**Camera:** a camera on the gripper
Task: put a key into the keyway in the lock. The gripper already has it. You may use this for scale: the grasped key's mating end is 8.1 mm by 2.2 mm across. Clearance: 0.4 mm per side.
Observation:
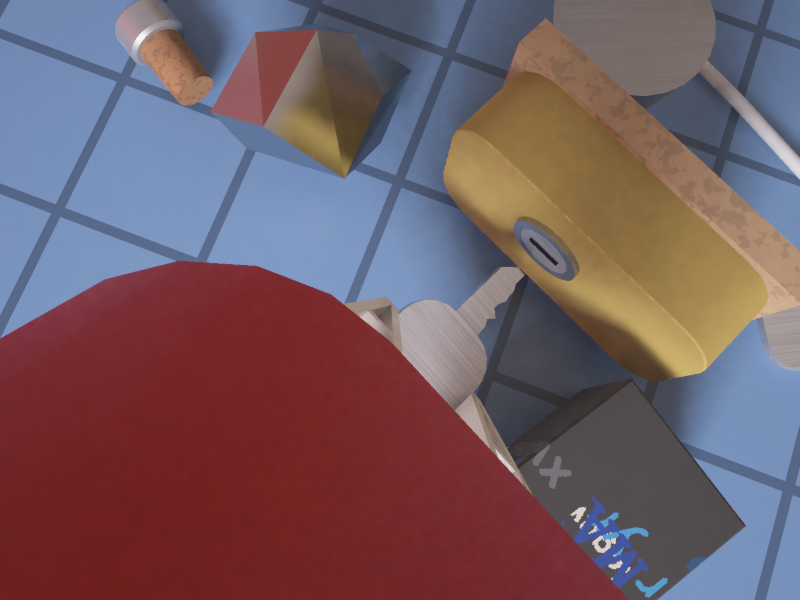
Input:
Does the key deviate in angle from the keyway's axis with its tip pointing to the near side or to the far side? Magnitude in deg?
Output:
0 deg
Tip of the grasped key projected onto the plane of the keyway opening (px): (540, 250)
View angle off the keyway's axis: 70 deg
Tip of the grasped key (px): (519, 271)
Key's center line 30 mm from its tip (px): (429, 358)
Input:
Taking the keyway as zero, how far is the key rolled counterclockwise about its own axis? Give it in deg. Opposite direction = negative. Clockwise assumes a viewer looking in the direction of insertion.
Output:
-17
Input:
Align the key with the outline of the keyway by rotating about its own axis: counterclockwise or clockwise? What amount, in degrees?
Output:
Counterclockwise, 17 deg
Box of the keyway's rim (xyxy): [528, 236, 558, 266]
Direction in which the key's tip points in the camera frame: [0.72, -0.68, 0.16]
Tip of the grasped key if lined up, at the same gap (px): (522, 271)
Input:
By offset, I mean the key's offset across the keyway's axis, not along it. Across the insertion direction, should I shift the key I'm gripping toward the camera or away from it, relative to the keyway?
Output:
I should shift it toward the camera.
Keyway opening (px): (543, 251)
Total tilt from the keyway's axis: 0 deg
